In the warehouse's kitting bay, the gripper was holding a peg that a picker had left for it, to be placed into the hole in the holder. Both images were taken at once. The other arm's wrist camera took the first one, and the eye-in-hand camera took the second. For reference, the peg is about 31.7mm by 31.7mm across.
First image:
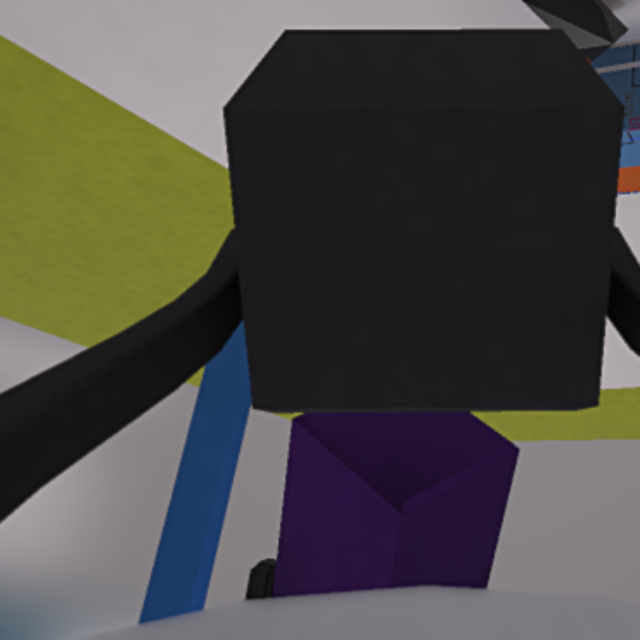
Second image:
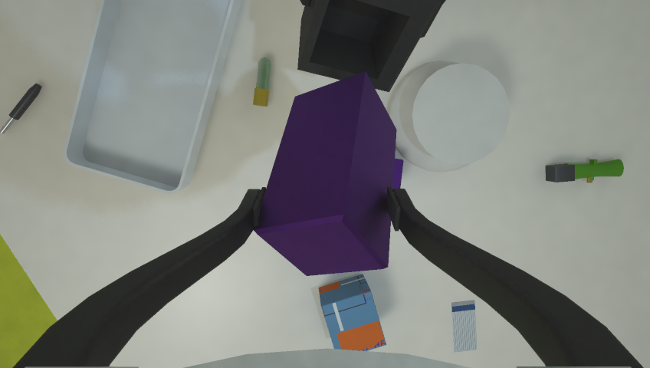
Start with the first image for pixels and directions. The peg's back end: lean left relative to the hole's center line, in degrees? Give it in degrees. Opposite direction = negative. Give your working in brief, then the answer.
Tip at (407, 428)
30 mm back along its center line: (387, 547)
If it were straight, that would be at (409, 548)
The difference has a component of 22.4 px left
At about 4.83 px/mm, that's 22.4 / 4.83 = 4.6 mm
Its back end leans asin(4.6 / 30) = 9° that way, so its tip points right
So: 9

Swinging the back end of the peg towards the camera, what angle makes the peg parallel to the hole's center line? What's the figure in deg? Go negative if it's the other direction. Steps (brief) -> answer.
Tip at (407, 428)
30 mm back along its center line: (387, 547)
If it were straight, that would be at (409, 548)
The difference has a component of 0.9 px away from the camera
At about 3.55 px/mm, that's 0.9 / 3.55 = 0.3 mm
Its back end leans asin(0.3 / 30) = 1° that way, so its tip points towards the camera
So: 1

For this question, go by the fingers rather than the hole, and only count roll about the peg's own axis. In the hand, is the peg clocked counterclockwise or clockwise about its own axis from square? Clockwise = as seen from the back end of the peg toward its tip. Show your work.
Across its tip, its midline runs from (359, 390) to (461, 470)
Square in the fingers, that would run from (337, 406) to (480, 451)
So it's rolled about 29° counterclockwise
So: counterclockwise

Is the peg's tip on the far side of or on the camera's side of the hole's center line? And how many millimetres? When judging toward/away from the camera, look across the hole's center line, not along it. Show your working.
The first image: tip at (407, 428), hole at (407, 328)
The second image: tip at (347, 111), hole at (356, 40)
Let g be the gap along the axis, d the offset away from the first image's camera, and s the offset to the right in the first image
s ≈ -0.2 mm
In the first image it looks 19.1 mm out along the axis: 0.87 g - 0.5 d = 19.1
In the second image it looks 27.2 mm out along the axis: 0.57 g + 0.74 d + 0.36 s = 27.2
Solving: g = 29.9 mm, d = 13.8 mm
So: far side, 13.8 mm
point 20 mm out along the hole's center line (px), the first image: (408, 429)
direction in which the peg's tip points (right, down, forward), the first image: [0.15, -0.91, -0.39]
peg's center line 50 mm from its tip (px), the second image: (329, 210)
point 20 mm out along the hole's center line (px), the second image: (359, 70)
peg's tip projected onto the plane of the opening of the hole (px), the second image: (345, 65)
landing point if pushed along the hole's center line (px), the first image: (405, 290)
